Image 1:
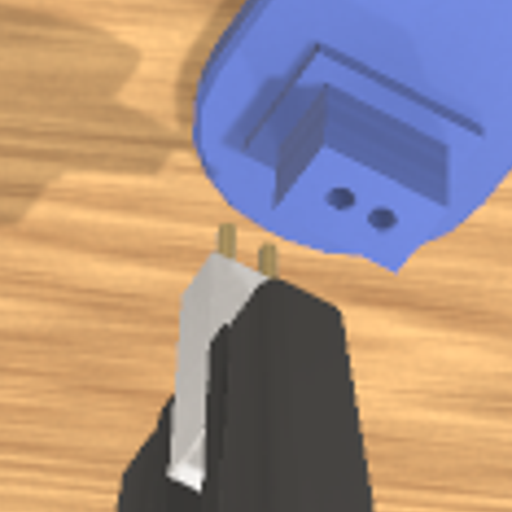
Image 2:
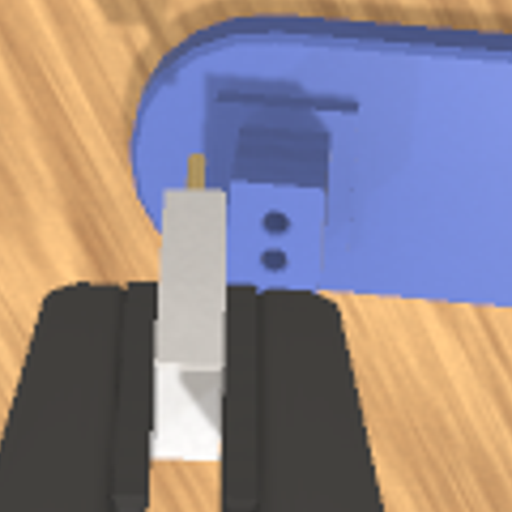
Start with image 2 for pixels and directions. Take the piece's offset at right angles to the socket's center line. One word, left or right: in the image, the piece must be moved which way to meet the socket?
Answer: right
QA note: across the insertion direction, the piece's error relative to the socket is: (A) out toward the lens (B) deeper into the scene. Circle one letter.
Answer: A
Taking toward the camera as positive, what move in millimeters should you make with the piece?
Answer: -5 mm
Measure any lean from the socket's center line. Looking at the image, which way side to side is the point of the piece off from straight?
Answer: Left
